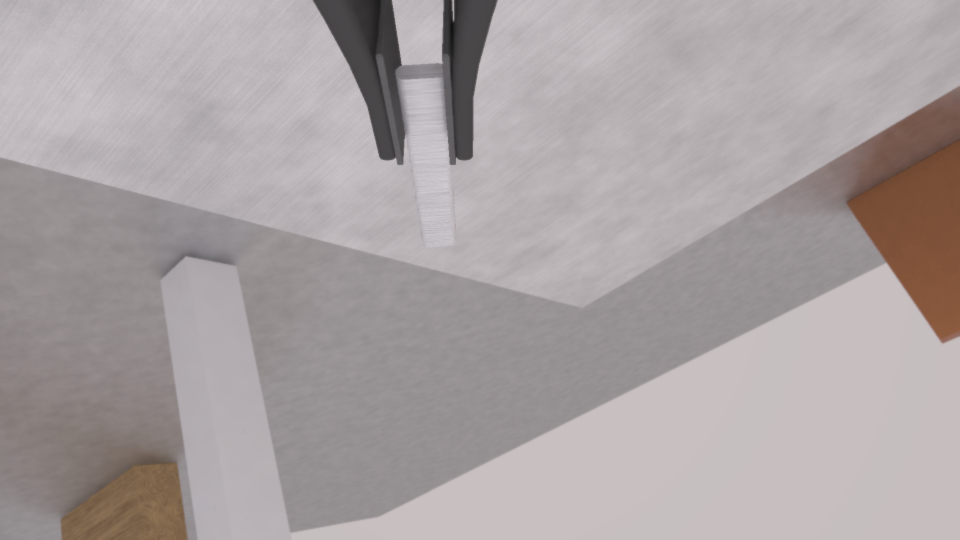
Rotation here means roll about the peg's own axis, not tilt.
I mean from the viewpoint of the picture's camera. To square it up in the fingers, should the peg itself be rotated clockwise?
yes

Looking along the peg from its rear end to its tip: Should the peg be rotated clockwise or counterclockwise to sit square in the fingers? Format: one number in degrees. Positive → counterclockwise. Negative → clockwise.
-5

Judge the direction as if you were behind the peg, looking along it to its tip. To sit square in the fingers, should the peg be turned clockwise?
yes
